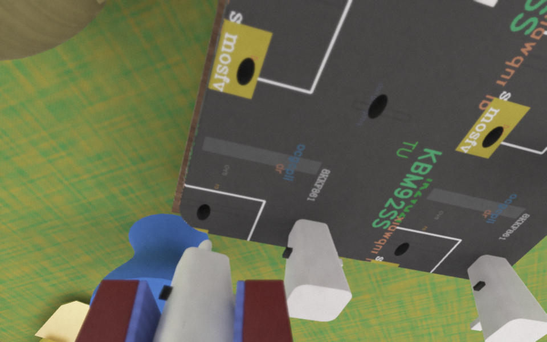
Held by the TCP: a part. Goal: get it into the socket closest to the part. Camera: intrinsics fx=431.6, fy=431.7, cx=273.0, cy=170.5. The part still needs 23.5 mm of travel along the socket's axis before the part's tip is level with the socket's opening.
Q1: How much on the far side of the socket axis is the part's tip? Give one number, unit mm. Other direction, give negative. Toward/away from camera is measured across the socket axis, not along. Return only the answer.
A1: -12.6

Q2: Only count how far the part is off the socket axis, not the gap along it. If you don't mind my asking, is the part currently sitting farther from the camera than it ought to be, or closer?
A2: closer

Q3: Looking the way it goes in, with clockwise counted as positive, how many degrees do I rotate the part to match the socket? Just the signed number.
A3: -8

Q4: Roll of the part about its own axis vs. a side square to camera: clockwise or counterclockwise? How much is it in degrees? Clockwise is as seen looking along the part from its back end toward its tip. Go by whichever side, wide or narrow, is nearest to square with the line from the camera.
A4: Clockwise, 15°

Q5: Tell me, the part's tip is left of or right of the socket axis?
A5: Right

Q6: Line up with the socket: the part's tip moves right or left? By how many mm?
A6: Left, 1.5 mm

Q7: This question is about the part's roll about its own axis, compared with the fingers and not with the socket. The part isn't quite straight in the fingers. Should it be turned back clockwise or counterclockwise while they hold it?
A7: It should be turned back counterclockwise, 25 degrees.

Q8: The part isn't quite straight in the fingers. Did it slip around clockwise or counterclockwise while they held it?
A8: It slipped around clockwise, 25 degrees.
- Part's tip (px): (204, 247)
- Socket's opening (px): (203, 212)
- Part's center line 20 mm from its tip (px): (196, 317)
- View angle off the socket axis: 48°
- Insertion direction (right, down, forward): [-0.03, -0.67, 0.74]
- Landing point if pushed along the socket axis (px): (211, 184)
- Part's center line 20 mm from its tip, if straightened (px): (196, 318)
